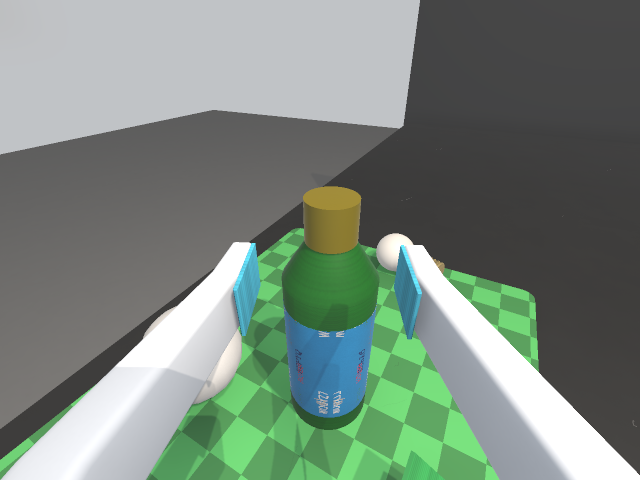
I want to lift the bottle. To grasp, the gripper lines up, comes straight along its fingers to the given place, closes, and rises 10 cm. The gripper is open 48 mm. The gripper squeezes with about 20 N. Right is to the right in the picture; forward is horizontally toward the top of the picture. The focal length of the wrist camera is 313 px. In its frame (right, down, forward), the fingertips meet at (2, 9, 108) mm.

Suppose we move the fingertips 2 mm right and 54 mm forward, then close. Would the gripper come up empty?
No
